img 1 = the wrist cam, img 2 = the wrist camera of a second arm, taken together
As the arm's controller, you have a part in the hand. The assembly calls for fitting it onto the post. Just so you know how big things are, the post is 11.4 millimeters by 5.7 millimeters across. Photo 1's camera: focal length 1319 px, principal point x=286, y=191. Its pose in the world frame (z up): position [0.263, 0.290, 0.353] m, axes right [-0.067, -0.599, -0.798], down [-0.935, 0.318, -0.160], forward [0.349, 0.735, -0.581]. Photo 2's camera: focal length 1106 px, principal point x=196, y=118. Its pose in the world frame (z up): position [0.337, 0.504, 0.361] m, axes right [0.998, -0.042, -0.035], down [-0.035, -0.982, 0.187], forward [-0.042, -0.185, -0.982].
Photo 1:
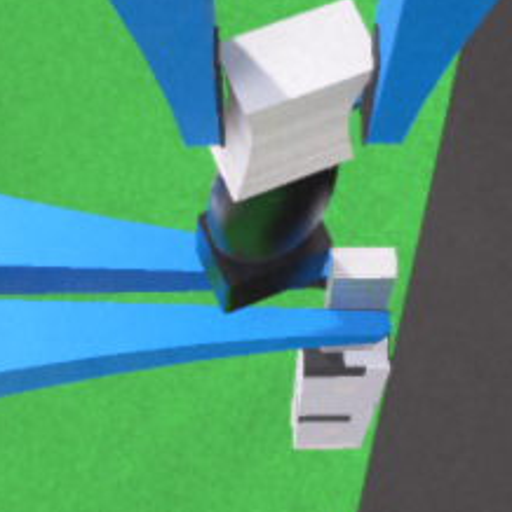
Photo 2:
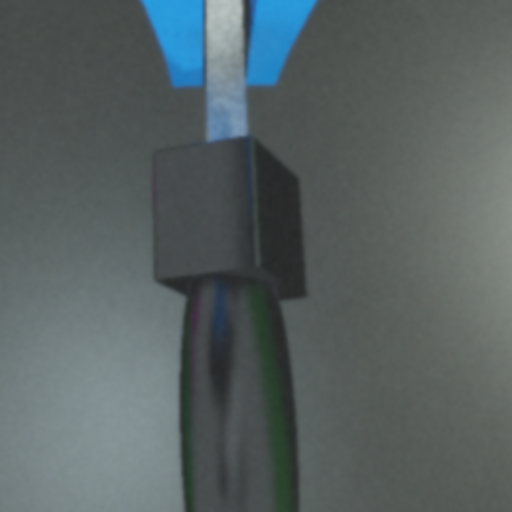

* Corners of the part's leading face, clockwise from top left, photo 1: x=193, y=247, x=293, y=209, x=324, y=276, x=223, y=316
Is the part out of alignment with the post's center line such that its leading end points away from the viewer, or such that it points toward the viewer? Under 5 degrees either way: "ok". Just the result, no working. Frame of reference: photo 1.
ok
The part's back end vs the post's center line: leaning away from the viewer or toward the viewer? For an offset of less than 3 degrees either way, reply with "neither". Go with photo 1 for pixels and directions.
neither
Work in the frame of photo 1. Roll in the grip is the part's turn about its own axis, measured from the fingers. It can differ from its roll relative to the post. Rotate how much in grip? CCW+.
-23°
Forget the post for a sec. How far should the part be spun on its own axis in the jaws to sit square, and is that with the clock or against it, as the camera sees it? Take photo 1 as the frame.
23 degrees with the clock
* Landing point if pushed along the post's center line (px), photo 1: x=259, y=266
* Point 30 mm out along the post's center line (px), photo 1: x=377, y=206
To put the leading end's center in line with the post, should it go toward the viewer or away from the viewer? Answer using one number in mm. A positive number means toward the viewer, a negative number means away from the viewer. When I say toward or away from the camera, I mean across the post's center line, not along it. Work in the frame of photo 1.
-3.0
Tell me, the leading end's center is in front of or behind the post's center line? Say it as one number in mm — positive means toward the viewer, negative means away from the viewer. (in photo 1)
+3.0
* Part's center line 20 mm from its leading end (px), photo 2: x=234, y=315
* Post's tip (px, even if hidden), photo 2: x=228, y=196
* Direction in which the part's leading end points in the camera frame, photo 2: [-0.03, -0.93, 0.37]
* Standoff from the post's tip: 2.9 mm
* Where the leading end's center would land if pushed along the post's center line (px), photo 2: x=227, y=144
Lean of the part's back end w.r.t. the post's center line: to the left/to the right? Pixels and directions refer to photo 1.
Right
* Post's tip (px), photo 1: x=364, y=262
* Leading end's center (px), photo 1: x=259, y=262
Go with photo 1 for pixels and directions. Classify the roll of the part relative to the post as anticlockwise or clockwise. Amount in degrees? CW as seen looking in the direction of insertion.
23 degrees anticlockwise
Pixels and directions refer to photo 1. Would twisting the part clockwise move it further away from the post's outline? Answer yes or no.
No
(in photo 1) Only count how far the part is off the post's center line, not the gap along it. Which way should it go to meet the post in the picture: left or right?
Right
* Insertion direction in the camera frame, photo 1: [-0.02, 0.35, 0.93]
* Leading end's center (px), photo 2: x=228, y=165
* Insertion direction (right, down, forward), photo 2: [-0.02, -0.90, 0.43]
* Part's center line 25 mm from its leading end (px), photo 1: x=268, y=213
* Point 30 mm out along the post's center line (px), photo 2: x=235, y=400
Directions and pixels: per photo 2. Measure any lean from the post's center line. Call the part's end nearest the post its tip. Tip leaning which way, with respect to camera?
Toward the camera.
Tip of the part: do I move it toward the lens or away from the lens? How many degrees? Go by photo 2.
Away from the lens, 4°
